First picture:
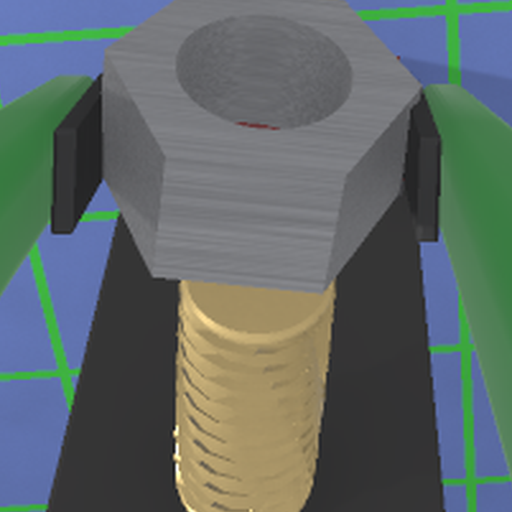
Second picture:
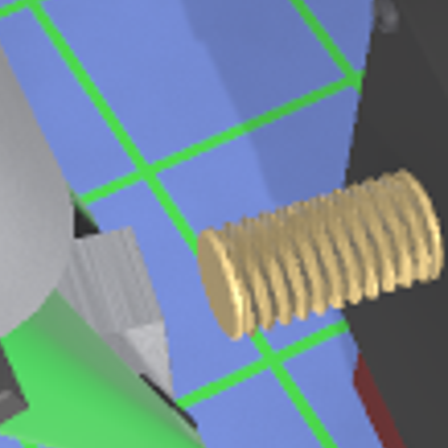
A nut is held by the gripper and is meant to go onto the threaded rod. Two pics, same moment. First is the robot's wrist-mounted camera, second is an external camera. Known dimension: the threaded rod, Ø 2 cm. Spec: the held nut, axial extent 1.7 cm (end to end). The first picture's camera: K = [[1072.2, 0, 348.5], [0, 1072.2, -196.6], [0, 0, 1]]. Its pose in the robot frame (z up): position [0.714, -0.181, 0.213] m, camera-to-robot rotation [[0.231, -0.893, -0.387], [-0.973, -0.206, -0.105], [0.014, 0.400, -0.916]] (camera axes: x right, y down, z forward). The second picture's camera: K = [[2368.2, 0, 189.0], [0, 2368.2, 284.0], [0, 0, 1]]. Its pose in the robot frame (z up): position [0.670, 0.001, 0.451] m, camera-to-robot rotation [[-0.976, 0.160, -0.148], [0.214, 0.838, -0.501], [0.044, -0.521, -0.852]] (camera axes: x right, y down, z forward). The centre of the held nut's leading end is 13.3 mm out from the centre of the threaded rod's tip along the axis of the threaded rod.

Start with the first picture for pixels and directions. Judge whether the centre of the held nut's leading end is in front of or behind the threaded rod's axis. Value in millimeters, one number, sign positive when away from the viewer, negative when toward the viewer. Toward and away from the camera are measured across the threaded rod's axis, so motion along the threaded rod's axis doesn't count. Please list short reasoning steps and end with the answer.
The first picture: leading end at [248, 180], threaded rod at [258, 272]
The second picture: leading end at [145, 323], threaded rod at [216, 286]
Let g be the gap along the axis, d the offset away from the first picture's camera, and s the offset to the right in the first picture
s ≈ -2.0 mm
In the first picture it looks 10.2 mm out along the axis: 0.68 g + 0.73 d + 0.01 s = 10.2
In the second picture it looks 13.0 mm out along the axis: 0.97 g + 0.2 d + 0.12 s = 13.0
Solving: g = 13.3 mm, d = 1.6 mm
=> 1.6

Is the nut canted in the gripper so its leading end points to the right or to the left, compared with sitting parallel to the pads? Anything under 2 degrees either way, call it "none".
Left

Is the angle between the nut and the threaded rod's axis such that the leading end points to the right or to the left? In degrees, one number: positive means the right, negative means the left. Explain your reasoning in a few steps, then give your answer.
Leading end at [248, 180]
10 mm back along its center line: [258, 115]
If it were straight, that would be at [252, 115]
The difference has a component of 5.9 px to the right
At about 8.47 px/mm, that's 5.9 / 8.47 = 0.7 mm
Its rear end leans asin(0.7 / 10) = 4° that way, so its leading end points to the left
=> -4

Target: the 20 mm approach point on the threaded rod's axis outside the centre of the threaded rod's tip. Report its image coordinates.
[267, 147]

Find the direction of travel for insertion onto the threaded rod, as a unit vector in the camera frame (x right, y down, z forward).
[-0.08, 0.91, 0.40]

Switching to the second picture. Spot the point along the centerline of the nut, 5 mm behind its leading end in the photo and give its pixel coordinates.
[116, 330]

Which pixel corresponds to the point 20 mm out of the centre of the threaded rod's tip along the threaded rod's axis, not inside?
[103, 320]

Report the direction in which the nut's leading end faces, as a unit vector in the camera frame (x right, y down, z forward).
[0.96, -0.23, 0.19]

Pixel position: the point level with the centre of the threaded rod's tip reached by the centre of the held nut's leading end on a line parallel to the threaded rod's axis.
[219, 300]

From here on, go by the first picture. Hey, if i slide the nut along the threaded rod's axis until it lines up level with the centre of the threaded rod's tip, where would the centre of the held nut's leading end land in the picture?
[243, 261]
